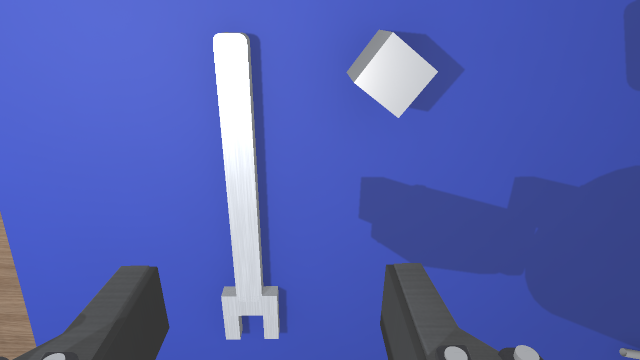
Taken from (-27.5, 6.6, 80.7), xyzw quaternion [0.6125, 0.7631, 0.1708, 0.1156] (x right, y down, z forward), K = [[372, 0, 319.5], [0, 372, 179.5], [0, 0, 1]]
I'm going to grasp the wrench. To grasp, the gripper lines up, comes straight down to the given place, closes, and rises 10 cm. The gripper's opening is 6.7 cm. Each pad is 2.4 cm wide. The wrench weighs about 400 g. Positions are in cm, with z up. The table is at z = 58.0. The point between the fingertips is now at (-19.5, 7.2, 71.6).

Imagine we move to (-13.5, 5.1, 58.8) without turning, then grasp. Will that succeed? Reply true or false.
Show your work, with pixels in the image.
Open fingertips: (193, 230) and (292, 229)
Their height above the table: 0.8 cm
Way in: clear.
The fingers overlap it by 0.3 cm from their tips.
Width at the pads: 1.8 cm
Once gripped, the pads press on it head-on.
Weight: about 400 g
Center of mass: (245, 223), 0.4 cm horizontally from the middle of where it's gripped
The pads can hold that.
Answer: true

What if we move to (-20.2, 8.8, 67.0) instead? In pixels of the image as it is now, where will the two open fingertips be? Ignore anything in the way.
(241, 214) and (400, 214)

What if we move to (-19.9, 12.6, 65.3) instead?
(327, 217) and (466, 216)

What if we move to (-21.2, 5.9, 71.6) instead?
(119, 244) and (355, 242)

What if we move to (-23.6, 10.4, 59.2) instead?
(300, 103) and (415, 103)

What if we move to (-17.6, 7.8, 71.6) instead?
(176, 346) and (380, 342)

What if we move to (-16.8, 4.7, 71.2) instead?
(83, 341) and (284, 338)
